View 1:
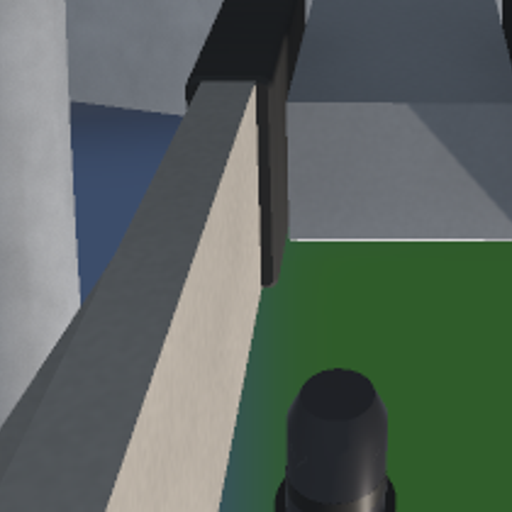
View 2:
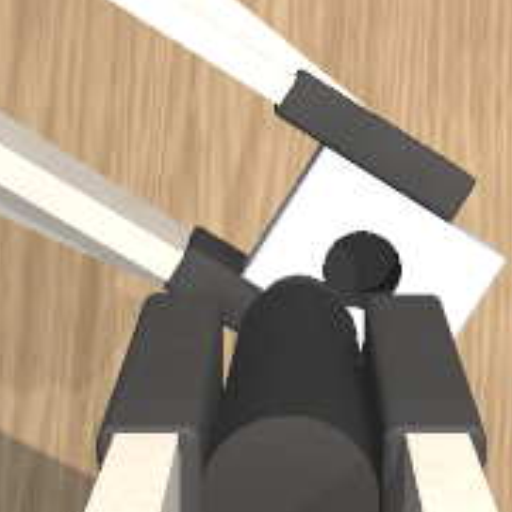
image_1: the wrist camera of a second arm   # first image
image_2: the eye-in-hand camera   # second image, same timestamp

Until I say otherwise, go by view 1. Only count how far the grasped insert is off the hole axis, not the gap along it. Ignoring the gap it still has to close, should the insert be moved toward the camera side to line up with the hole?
No
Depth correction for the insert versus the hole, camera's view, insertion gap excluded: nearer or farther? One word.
farther
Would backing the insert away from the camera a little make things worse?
No
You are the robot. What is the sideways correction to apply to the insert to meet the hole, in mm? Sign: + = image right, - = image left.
+6.9 mm
